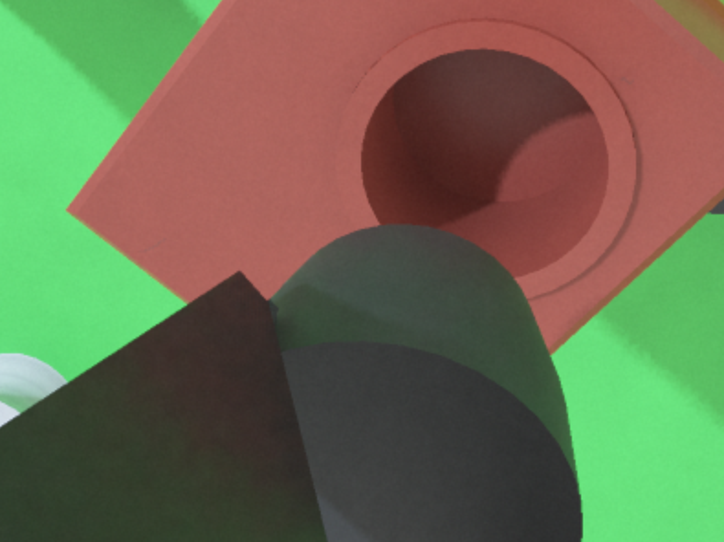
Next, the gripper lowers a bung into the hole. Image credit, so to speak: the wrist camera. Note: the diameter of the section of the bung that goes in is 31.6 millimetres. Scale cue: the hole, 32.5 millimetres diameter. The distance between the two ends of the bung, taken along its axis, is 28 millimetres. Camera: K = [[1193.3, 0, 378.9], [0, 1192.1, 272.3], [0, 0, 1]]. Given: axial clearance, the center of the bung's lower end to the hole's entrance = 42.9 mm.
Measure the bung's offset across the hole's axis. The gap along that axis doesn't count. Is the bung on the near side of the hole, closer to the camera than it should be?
No
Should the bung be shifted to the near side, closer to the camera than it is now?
Yes
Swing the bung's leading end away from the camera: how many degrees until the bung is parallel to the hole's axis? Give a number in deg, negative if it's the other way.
+1
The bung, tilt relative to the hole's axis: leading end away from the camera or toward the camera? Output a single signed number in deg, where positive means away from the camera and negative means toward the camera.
-1
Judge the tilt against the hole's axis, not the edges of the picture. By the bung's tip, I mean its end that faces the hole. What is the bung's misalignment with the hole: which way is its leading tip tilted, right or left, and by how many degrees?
Left, 3 degrees
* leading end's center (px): (405,341)
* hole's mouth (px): (482,170)
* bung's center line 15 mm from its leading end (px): (389,427)
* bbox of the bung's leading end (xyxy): [278, 224, 536, 447]
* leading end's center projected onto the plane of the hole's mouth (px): (452,182)
